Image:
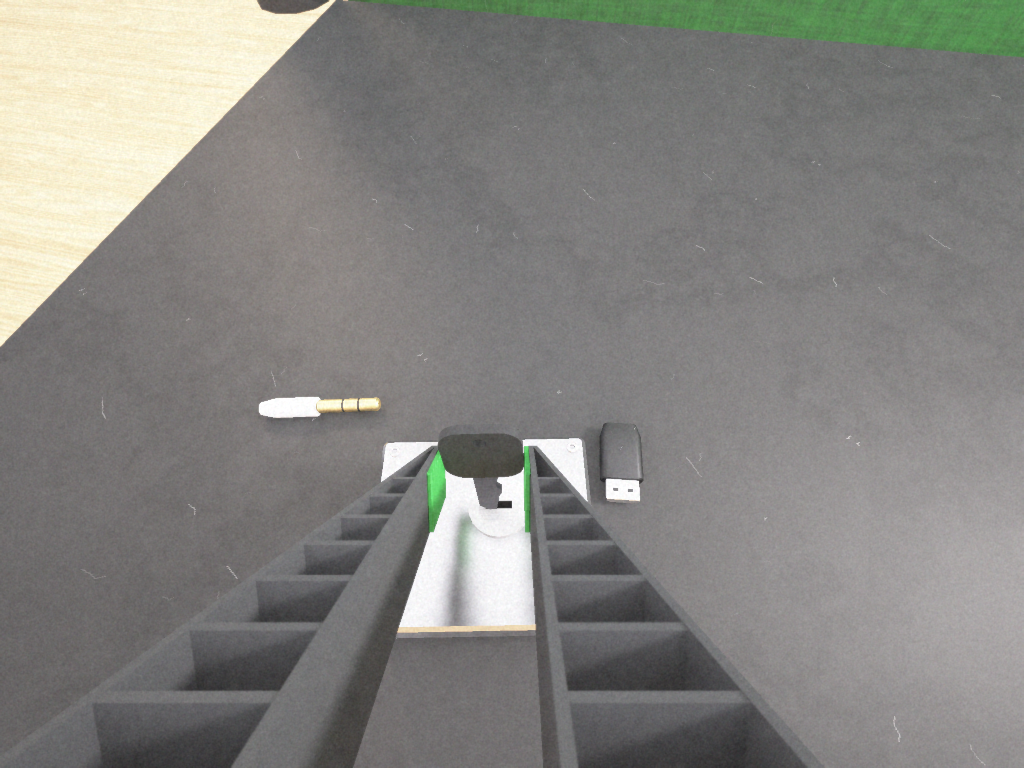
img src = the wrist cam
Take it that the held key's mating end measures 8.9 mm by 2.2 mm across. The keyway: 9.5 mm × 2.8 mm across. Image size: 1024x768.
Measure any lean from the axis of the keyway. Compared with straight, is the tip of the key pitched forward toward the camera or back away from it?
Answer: The tip is pitched forward toward the camera.

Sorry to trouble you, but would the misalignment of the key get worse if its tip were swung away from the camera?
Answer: No

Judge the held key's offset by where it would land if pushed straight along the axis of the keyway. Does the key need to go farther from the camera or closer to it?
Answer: Farther from the camera, by 0.6 mm.

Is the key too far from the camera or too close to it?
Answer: Too close to the camera, by 0.6 mm.

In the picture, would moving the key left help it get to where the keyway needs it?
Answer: No

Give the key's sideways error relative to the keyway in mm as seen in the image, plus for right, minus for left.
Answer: -2.1 mm

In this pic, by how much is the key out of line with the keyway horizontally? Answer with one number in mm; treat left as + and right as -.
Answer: +2.1 mm
